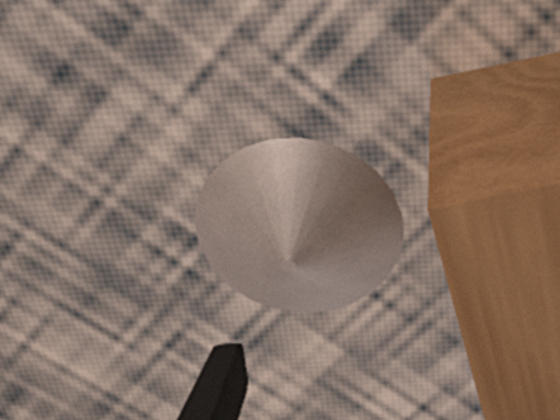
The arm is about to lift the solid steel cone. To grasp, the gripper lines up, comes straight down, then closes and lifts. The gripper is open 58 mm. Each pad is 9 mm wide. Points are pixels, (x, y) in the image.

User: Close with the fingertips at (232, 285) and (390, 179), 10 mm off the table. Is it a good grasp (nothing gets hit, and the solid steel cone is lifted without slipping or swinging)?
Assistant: No
